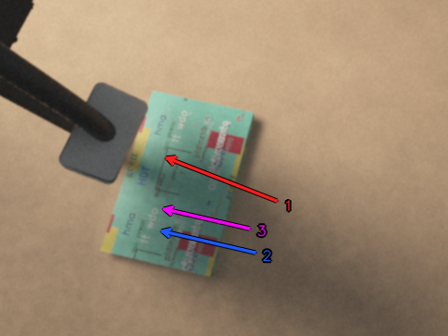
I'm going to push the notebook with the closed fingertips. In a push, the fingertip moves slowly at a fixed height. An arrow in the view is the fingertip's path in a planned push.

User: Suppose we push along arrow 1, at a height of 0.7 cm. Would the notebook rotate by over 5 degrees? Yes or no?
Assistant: Yes

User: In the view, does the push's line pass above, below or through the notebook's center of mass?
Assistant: Above it

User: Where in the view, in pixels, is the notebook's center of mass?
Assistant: (181, 180)

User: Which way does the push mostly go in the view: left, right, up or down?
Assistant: left

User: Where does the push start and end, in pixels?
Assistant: From (276, 200) to (167, 158)
